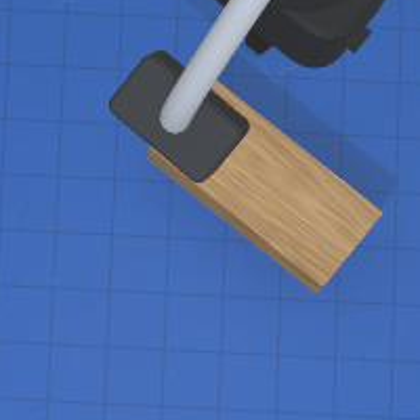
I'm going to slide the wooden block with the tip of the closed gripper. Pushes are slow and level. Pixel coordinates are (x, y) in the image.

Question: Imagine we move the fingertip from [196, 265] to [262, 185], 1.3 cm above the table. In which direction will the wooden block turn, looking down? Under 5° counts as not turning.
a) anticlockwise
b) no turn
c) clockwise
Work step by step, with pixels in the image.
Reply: In the image, it goes mostly up.
The center of mass is at [263, 184].
The push's line passes through the center of mass.
Pushing up, through the center of mass, slides it with almost no turn.
Answer: b
